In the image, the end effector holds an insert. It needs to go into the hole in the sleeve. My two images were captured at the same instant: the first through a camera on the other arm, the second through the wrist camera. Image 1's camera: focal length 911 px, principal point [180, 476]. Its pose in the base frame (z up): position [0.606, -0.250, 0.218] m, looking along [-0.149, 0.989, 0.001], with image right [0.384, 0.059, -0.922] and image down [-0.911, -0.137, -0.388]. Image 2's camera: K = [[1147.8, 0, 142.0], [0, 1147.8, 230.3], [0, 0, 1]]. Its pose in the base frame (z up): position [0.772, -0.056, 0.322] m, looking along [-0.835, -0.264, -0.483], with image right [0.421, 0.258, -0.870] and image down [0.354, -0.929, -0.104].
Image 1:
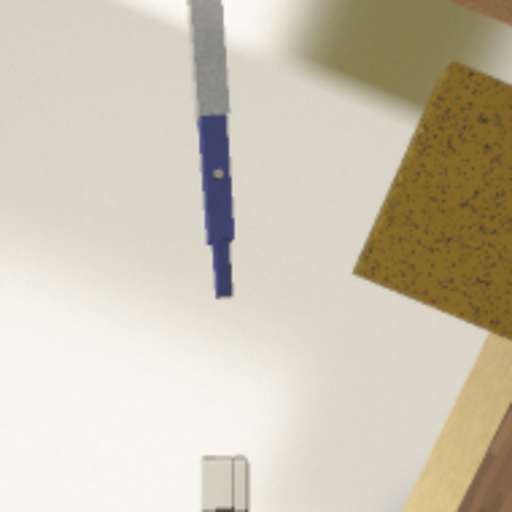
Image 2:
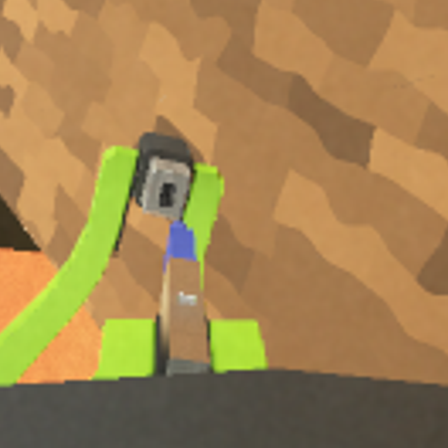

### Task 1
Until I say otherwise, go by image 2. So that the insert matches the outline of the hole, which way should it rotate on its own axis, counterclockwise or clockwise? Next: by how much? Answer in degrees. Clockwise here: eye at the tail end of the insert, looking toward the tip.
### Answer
Hard to tell from this view: probably between 27.0° clockwise and 10.0° counterclockwise. A closer look or another angle would help.
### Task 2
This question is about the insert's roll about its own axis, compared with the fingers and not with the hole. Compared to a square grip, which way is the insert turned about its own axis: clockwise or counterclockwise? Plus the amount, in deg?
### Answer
Hard to tell from this view: somewhere between 30.0° clockwise and 7.0° counterclockwise. A closer look or another angle would help.
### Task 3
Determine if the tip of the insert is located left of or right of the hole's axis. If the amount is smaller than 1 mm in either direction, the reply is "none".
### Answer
none
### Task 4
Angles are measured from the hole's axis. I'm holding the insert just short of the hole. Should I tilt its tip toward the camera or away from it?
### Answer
Toward the camera.
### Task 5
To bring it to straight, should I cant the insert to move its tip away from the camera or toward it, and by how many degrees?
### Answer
Tip toward the camera, 1.9°
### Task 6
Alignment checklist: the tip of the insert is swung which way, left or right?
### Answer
right
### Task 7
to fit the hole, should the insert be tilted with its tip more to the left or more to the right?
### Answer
left
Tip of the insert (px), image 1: [224, 297]
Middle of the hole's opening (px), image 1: [224, 457]
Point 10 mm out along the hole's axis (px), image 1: [224, 394]
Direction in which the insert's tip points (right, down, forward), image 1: [0.08, 0.99, 0.13]
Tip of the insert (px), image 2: [178, 233]
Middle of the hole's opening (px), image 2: [167, 195]
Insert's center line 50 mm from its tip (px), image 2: [182, 340]
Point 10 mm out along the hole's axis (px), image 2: [171, 209]
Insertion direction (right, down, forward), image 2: [-0.05, -0.28, 0.96]
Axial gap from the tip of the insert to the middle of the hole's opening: 25 mm
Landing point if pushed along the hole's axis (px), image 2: [167, 195]
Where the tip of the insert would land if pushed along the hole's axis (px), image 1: [224, 457]
